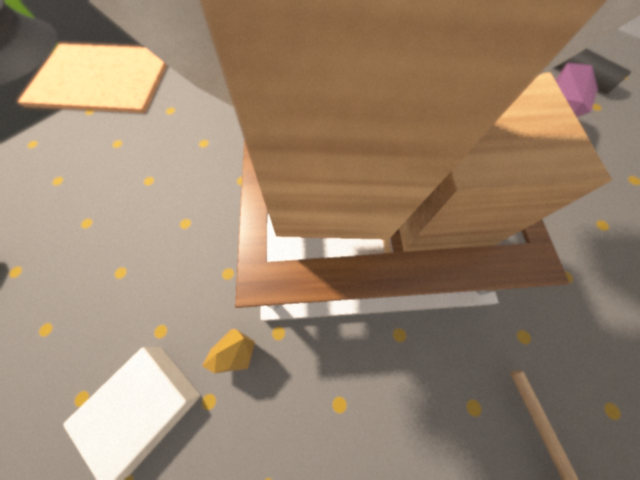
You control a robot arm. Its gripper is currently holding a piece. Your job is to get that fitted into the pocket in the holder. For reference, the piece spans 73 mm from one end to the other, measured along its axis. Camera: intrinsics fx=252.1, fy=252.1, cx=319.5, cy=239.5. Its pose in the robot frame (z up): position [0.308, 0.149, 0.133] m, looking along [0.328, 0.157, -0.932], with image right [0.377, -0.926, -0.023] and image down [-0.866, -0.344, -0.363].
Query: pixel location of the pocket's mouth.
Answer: (325, 201)
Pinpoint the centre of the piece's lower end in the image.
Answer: (331, 189)
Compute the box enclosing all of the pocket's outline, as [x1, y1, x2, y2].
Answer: [266, 150, 393, 261]
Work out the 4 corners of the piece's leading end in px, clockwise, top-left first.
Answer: (282, 144), (379, 148), (387, 240), (275, 237)
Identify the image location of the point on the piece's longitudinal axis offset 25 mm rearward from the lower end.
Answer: (341, 139)
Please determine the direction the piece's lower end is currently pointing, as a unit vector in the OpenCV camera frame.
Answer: [-0.05, 0.34, 0.94]
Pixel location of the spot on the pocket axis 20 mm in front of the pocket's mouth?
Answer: (324, 168)
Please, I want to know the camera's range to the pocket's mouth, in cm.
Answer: 9.8 cm
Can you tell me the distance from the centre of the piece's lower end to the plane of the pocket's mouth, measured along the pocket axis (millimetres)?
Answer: 8
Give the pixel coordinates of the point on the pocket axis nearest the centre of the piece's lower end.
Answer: (324, 190)
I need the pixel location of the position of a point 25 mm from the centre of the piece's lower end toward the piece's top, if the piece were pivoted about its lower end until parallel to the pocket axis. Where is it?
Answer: (333, 137)
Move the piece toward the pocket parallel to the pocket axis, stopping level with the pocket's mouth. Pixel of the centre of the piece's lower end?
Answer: (331, 200)
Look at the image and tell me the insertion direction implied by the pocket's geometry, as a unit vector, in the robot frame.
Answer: [0.00, 0.00, -1.00]
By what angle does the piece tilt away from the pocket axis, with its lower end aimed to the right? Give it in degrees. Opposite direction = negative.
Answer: -4
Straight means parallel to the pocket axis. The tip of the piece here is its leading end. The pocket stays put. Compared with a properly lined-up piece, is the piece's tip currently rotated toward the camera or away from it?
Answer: The tip is rotated 2° away from the camera.
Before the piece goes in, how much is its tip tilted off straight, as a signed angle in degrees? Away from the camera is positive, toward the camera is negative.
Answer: +2°
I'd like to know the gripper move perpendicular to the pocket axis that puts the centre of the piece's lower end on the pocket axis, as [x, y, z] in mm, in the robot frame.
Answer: [-1.1, 2.3, 0.0]
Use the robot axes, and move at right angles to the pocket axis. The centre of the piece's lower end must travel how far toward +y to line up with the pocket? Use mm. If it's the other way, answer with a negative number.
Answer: 2
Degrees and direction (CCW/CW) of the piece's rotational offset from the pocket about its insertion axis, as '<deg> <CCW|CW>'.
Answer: 4 CW
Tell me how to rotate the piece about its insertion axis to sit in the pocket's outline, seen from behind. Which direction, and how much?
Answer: Counterclockwise, 4 degrees
